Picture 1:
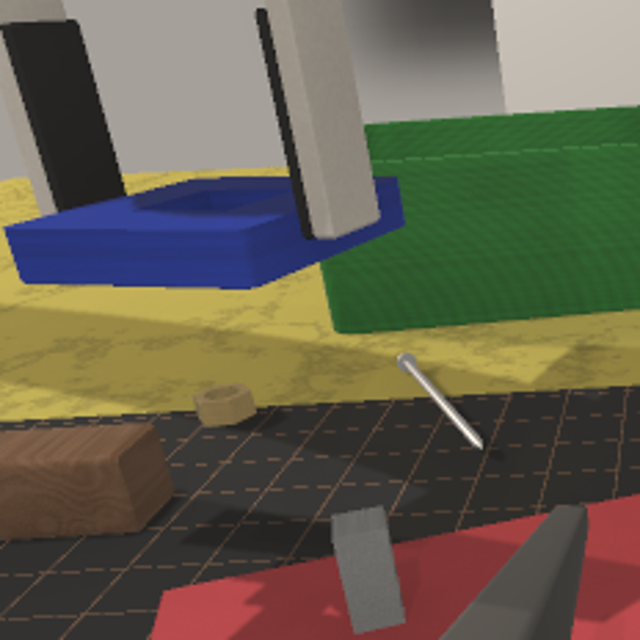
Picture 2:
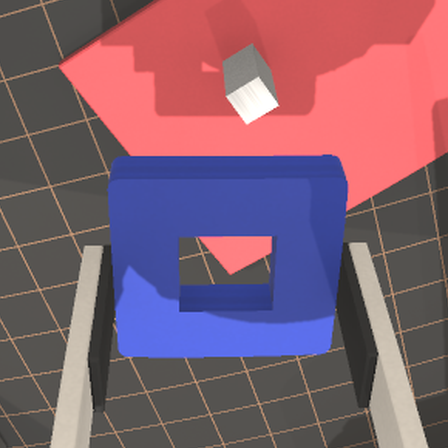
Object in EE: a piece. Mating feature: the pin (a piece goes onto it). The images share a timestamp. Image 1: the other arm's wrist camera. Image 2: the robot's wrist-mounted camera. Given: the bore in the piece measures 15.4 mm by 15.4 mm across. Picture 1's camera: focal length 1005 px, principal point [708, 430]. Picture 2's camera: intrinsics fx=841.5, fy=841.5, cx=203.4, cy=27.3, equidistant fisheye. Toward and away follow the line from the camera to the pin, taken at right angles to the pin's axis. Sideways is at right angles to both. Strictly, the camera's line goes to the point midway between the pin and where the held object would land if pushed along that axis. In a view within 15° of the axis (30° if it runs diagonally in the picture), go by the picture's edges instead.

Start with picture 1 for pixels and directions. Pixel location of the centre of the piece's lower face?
[228, 251]

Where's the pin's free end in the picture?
[358, 521]

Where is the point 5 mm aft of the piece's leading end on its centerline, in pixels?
[219, 216]

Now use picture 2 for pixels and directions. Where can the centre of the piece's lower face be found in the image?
[225, 248]

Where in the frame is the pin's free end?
[252, 100]

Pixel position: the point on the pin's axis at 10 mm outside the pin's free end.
[256, 123]

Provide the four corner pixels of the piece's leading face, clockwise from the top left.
[110, 155], [341, 153], [324, 326], [121, 329]

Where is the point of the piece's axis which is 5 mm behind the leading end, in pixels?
[226, 266]

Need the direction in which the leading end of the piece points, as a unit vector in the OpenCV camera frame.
[-0.02, -0.36, 0.93]

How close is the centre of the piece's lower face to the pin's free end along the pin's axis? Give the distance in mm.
45.7 mm

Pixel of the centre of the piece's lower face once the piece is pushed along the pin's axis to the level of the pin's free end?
[216, 121]

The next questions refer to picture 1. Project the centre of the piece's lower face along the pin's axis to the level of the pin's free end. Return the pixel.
[298, 532]

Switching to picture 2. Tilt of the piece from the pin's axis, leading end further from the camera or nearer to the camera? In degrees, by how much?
1° further

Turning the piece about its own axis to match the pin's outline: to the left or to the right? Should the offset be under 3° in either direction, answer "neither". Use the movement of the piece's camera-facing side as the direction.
left

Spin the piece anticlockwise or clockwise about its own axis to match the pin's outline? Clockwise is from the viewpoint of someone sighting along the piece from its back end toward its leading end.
anticlockwise

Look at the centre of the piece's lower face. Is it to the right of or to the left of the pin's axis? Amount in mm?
8.3 mm left

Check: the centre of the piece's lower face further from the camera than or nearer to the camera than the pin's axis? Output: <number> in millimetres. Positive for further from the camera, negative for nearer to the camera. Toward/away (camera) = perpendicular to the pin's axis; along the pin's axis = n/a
4.0

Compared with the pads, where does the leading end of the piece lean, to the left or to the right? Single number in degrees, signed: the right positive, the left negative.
0
